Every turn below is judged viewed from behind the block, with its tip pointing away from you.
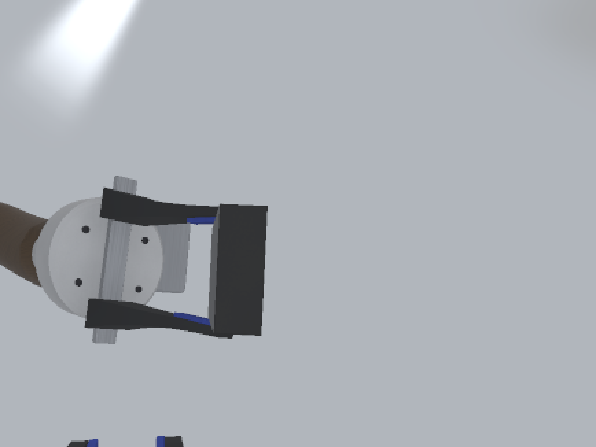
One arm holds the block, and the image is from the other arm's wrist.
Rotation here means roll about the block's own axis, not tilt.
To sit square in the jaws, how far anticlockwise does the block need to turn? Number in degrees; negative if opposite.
5
